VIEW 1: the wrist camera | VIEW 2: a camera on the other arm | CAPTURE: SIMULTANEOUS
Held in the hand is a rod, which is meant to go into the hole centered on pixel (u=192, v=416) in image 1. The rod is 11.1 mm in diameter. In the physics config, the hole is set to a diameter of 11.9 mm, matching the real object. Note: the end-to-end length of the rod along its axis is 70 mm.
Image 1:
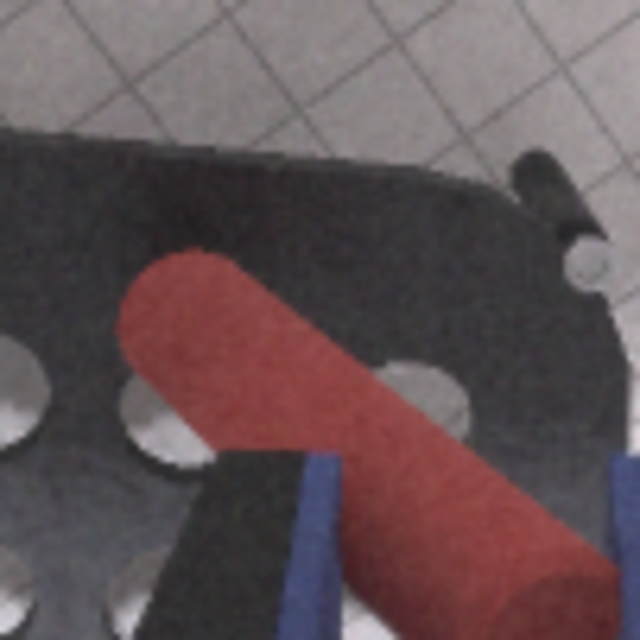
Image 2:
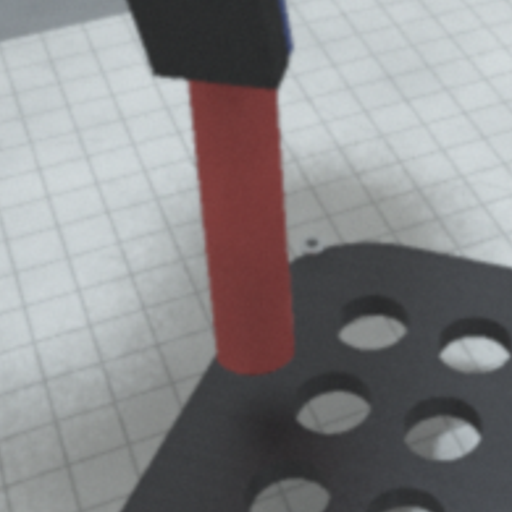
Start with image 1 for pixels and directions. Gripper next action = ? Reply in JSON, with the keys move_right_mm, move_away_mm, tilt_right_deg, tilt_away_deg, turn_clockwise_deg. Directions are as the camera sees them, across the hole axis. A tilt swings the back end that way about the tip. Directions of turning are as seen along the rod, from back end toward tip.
{"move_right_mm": 0.0, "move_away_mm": 10.6, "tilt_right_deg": -15, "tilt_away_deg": 1, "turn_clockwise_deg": 0}
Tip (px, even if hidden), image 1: [186, 319]
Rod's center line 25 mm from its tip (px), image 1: [289, 411]
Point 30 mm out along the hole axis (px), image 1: [202, 553]
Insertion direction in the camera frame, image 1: [-0.13, -0.34, 0.93]
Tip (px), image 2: [256, 358]
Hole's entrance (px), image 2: [332, 401]
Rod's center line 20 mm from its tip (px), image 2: [245, 236]
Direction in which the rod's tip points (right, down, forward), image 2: [-0.03, 0.85, 0.52]
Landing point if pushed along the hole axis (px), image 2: [263, 394]
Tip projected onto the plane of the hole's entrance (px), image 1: [184, 289]
